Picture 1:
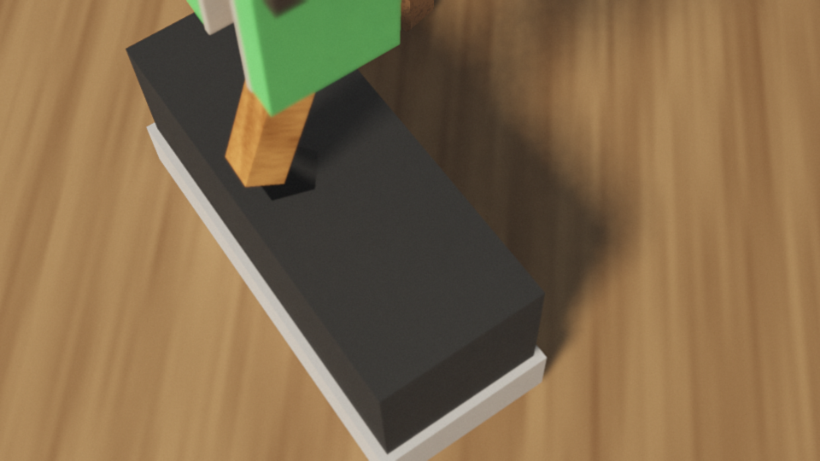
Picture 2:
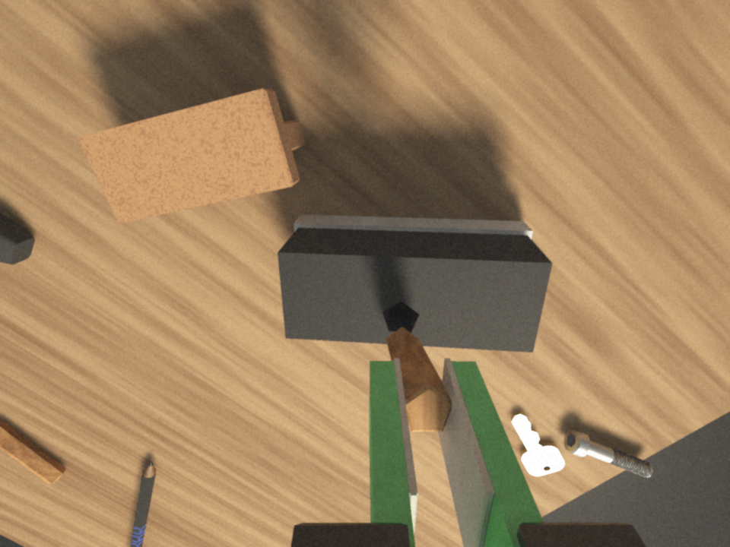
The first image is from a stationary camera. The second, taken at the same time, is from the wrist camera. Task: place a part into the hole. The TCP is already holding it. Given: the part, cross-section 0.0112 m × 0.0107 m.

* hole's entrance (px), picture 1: (286, 170)
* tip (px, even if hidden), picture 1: (258, 164)
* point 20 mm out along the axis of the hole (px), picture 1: (271, 107)
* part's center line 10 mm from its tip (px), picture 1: (268, 130)
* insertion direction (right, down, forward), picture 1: [0.03, 0.48, 0.88]
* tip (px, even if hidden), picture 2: (401, 343)
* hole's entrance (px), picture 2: (400, 318)
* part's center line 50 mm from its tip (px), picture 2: (428, 411)
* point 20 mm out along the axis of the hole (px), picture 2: (399, 351)
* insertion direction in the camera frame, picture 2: [0.09, -0.41, 0.91]
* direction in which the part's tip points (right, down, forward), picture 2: [-0.02, -0.12, 0.99]
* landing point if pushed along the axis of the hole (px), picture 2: (401, 331)
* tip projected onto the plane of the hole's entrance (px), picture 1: (264, 186)
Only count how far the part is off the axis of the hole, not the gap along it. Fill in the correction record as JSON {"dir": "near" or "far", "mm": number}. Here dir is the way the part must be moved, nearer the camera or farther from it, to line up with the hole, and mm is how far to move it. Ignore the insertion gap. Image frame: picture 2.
{"dir": "near", "mm": 5.2}
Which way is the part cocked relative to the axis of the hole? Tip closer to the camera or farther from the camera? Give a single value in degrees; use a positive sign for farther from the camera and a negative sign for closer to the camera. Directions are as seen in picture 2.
17
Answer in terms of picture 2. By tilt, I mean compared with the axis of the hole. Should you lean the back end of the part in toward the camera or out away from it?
away
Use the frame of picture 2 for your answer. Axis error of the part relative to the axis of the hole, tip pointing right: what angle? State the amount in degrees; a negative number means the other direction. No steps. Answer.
-7
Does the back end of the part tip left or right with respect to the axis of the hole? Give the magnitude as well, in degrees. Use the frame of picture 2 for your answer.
right, 7°
